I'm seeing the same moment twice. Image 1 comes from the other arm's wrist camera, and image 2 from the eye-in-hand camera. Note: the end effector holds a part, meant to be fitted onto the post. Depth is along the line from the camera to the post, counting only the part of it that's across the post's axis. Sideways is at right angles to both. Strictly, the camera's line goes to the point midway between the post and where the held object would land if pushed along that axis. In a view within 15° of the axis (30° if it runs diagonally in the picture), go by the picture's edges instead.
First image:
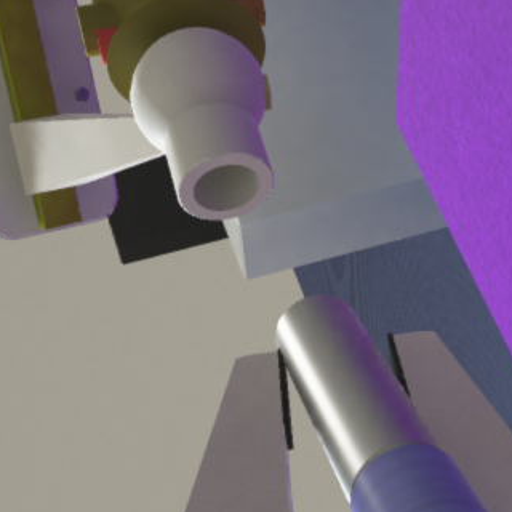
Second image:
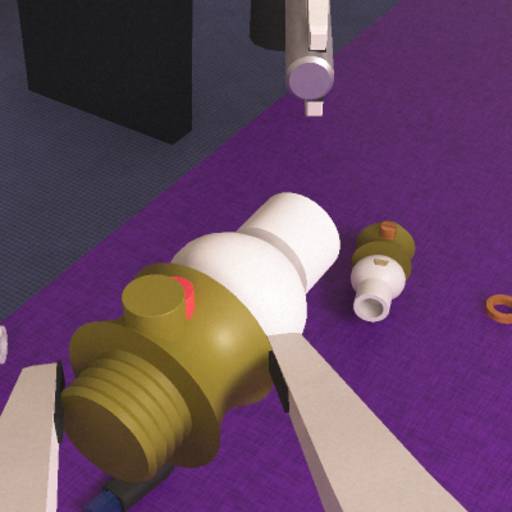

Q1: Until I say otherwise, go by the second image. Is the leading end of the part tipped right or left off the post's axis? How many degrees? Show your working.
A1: Leading end at (300, 231)
50 mm back along its center line: (179, 358)
If it were straight, that would be at (302, 386)
The difference has a component of 123.3 px left
At about 4.81 px/mm, that's 123.3 / 4.81 = 25.6 mm
Its tail end leans asin(25.6 / 50) = 31° that way, so its leading end points right
=> right, 31°
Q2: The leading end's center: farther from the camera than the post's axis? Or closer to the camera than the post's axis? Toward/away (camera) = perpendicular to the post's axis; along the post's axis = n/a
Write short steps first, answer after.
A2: The second image: leading end at (300, 231), post at (309, 81)
The first image: leading end at (226, 188), post at (316, 331)
Let g be the gap along the axis, d the offset away from the second image's camera, and s the offset to the right in the second image
s ≈ -3.1 mm
In the second image it looks 34.5 mm out along the axis: 0.5 g + 0.86 d + 0.01 s = 34.5
In the first image it looks 37.4 mm out along the axis: 0.45 g - 0.33 d - 0.83 s = 37.4
Solving: g = 74.9 mm, d = -3.4 mm
=> closer
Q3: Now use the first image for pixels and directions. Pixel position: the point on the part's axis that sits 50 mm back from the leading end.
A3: (181, 35)
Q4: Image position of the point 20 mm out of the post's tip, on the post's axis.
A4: (292, 288)
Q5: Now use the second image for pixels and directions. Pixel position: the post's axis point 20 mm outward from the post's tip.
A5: (310, 118)
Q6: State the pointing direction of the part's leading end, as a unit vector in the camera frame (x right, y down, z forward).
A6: [0.56, -0.62, 0.56]
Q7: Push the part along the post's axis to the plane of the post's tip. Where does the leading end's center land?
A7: (298, 70)
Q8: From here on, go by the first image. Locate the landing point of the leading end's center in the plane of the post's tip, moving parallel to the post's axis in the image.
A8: (294, 317)
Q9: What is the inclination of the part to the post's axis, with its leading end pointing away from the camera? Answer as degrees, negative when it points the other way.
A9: 30
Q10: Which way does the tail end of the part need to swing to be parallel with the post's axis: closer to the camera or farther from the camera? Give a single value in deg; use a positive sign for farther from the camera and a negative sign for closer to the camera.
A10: 30
